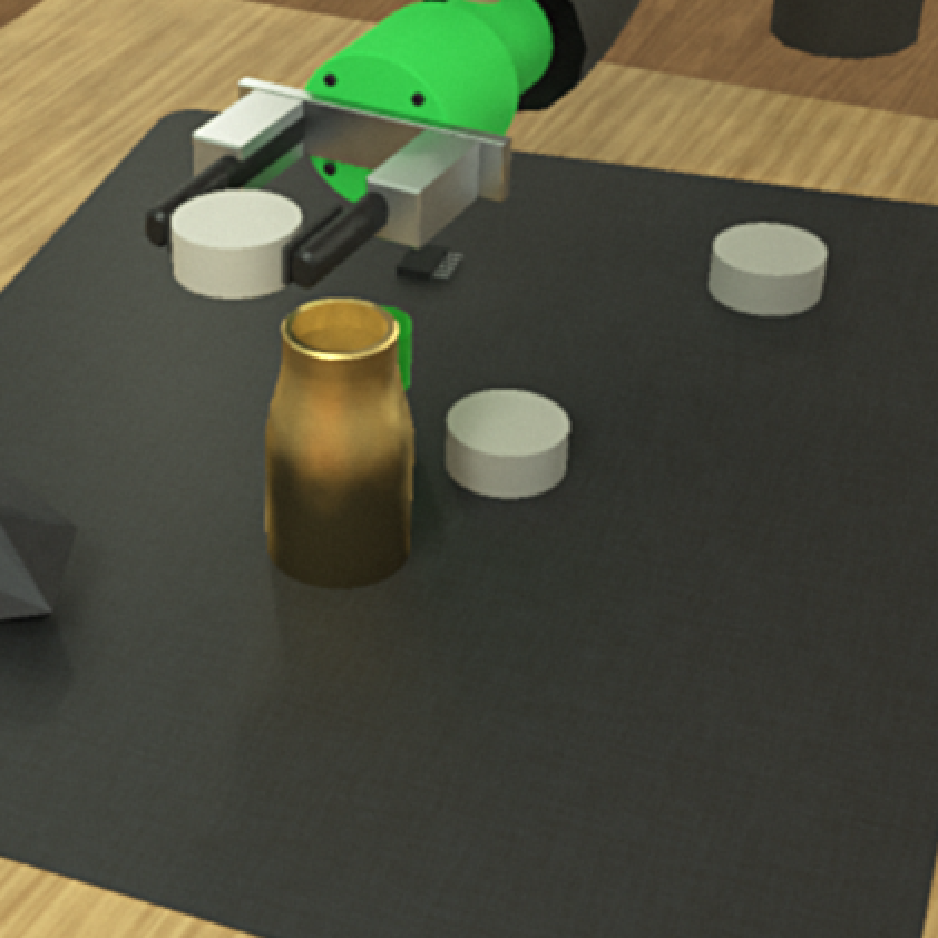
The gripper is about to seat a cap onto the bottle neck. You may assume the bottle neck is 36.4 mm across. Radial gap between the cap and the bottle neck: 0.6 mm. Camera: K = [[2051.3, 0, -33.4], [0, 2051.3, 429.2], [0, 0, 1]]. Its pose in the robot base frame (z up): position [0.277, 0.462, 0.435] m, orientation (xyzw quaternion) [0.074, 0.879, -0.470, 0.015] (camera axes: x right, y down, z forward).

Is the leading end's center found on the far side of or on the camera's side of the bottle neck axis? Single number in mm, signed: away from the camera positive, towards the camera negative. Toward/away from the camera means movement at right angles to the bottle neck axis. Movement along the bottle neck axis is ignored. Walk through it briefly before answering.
Leading end at [237, 268], bottle neck at [339, 326]
Gap along the axis ≈ 10.6 mm
Pushed straight on, it lands at [238, 296]
Its miss has a component of 31.8 px away from the camera
Scale that way ≈ 1.6 px/mm
Offset = 31.8 / 1.6 = 19.9 mm
=> 19.9
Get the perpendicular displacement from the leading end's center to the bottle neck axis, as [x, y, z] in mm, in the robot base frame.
[-26.5, 26.9, 0.0]
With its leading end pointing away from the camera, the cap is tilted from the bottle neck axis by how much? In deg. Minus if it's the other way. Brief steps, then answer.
If it were straight, the cap would be seen about 60° from end-on
It's seen about 62° from end-on
Its back end leans 62 - 60 = 2° away from the camera, so its leading end points towards the camera
=> -2
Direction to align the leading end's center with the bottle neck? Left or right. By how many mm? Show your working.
Leading end at [237, 268], bottle neck at [339, 326]
Gap along the axis ≈ 10.6 mm
Pushed straight on, it lands at [238, 296]
Its miss has a component of 100.9 px left
Scale that way ≈ 3.14 px/mm
Offset = 100.9 / 3.14 = 32.1 mm
=> 32.1 mm right
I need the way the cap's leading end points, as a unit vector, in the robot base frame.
[0.00, 0.04, -1.00]
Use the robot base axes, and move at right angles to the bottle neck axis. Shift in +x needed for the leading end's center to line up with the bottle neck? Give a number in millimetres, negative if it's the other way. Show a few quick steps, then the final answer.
Move right ≈ 32.2 mm, along [-0.97, 0.24, 0.00]
Move away from the camera ≈ -19.8 mm, along [-0.24, -0.97, 0.00]
x: 32.2 × -0.97 + -19.8 × -0.24 = -26.5 mm
=> -26.5
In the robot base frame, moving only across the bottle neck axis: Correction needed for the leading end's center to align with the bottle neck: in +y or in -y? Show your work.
Move right ≈ 32.2 mm, along [-0.97, 0.24, 0.00]
Move away from the camera ≈ -19.8 mm, along [-0.24, -0.97, 0.00]
y: 32.2 × 0.24 + -19.8 × -0.97 = 26.9 mm
=> +y
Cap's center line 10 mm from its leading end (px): [236, 240]
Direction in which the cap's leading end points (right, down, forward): [0.10, 0.84, 0.53]
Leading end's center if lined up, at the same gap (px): [339, 297]
